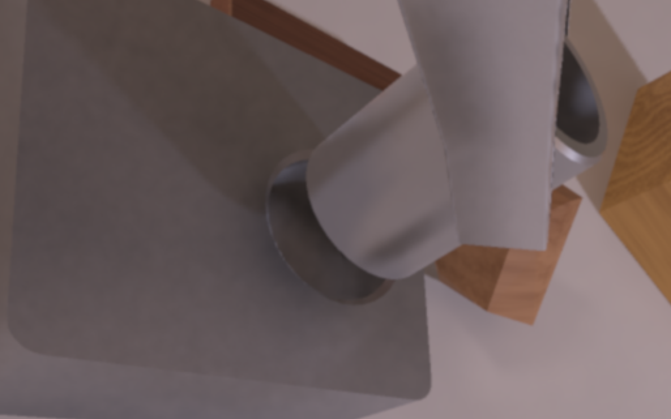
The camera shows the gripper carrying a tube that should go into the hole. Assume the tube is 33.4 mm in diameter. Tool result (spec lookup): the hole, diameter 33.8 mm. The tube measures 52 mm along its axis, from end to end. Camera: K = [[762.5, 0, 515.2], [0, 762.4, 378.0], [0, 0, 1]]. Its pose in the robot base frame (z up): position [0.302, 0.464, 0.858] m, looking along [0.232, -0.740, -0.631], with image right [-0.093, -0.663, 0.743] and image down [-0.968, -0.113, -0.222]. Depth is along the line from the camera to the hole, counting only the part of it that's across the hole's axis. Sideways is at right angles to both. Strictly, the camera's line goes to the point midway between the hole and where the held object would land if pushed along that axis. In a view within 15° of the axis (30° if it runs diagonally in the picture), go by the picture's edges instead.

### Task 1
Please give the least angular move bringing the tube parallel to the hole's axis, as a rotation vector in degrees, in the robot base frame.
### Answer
[-2, -6, 0]
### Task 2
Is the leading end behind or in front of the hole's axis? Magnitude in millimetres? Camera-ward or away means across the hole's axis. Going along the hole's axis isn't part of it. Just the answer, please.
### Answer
0 mm
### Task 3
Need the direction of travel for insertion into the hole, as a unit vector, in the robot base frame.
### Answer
[0.00, 0.00, -1.00]
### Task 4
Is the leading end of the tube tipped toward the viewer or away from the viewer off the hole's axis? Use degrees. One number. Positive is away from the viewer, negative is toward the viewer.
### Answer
-5.7
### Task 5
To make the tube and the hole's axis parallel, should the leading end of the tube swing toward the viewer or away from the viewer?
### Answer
away
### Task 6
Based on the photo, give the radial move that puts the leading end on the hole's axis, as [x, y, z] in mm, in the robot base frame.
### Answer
[0.1, 0.0, 0.0]
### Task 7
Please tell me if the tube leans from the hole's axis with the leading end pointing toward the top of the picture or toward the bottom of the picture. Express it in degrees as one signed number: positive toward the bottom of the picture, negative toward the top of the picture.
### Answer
3.8
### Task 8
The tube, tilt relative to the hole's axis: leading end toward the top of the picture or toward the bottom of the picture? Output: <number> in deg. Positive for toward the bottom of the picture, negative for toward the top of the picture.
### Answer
3.8
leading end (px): (371, 208)
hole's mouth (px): (338, 227)
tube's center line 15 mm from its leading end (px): (417, 175)
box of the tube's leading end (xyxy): [306, 138, 427, 278]
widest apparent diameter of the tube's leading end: 159 px
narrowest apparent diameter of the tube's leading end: 94 px
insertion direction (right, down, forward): [-0.74, 0.22, 0.63]
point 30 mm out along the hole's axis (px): (426, 175)
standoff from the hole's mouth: 12 mm
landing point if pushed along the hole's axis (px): (338, 227)
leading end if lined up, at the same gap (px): (371, 208)
